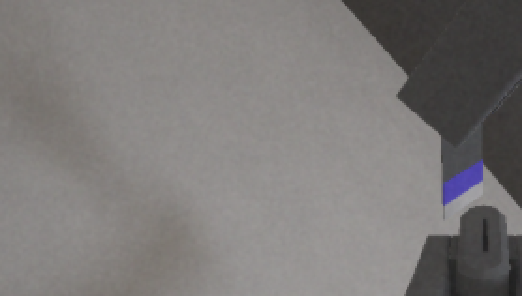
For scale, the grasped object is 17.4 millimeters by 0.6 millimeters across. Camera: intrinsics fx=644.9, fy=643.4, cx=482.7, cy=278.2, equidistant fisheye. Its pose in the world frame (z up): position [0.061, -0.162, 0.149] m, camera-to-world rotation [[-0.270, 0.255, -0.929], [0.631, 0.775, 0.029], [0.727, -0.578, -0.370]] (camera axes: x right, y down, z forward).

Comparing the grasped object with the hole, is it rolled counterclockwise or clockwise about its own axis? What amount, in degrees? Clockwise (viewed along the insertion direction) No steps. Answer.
Clockwise, 32°
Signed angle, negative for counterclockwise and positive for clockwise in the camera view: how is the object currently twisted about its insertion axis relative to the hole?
32°
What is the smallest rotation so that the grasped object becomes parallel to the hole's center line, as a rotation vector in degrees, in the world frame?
[0, 0, 0]
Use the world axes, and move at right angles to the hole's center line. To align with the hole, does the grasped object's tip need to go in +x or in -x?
-x
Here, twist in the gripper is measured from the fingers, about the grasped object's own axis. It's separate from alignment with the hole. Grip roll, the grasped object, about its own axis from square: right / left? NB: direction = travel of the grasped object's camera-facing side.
Left
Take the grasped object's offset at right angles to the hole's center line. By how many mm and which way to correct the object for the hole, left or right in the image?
6 mm right
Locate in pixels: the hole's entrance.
[484, 234]
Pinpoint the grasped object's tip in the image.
[463, 206]
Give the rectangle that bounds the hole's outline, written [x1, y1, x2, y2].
[481, 218, 488, 251]
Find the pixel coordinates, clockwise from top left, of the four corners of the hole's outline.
[482, 218], [487, 218], [488, 251], [481, 251]
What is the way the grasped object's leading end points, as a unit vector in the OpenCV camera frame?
[0.00, 0.84, 0.54]
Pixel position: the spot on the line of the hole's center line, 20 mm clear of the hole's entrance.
[485, 163]
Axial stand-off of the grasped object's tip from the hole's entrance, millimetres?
8 mm
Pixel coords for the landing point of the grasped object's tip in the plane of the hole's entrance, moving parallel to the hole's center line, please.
[463, 234]
